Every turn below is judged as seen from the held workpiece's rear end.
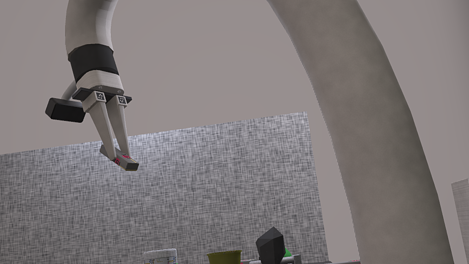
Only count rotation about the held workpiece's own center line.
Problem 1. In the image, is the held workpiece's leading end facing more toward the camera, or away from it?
toward
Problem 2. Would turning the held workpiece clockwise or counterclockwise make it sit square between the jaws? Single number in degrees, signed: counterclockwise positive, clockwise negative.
1
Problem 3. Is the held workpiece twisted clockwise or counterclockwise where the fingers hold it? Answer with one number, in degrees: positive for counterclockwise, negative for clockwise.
-1
